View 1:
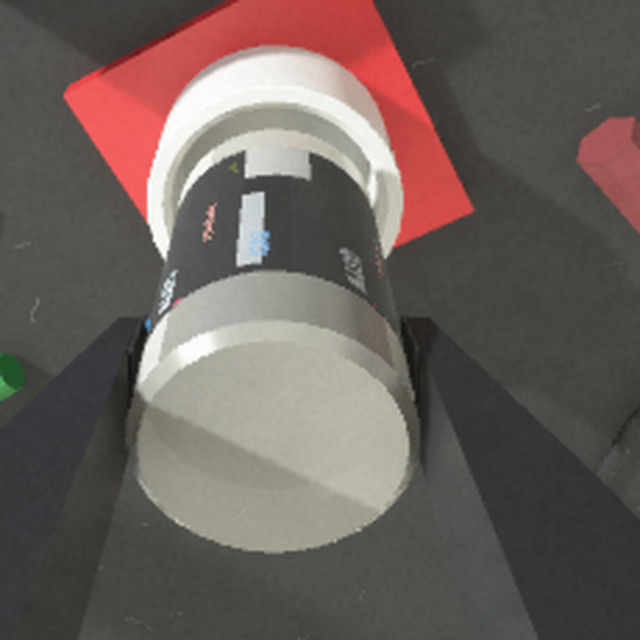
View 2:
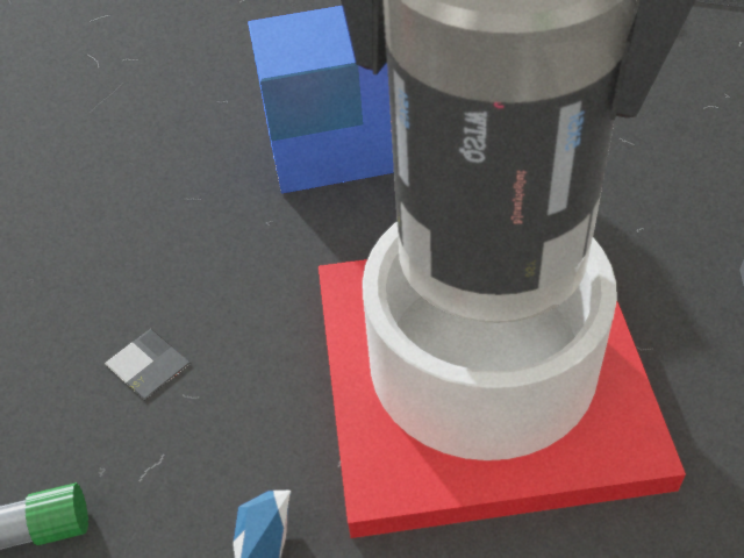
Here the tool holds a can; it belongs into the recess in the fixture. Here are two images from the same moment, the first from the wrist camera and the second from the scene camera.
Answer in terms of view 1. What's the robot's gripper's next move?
It's lined up and straight, so slide it straight in.
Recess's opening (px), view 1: (275, 208)
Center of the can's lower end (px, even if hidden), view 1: (275, 216)
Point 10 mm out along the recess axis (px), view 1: (275, 228)
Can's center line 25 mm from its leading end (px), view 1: (275, 272)
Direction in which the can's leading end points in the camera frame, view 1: [0.01, -0.43, 0.90]
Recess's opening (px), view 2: (488, 280)
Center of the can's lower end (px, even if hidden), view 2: (492, 253)
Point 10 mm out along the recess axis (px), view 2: (489, 253)
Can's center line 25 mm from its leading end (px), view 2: (496, 176)
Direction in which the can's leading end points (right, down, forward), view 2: [0.06, 0.65, 0.76]
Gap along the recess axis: 7.8 mm
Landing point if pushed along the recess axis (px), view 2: (490, 275)
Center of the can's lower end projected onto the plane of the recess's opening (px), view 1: (275, 201)
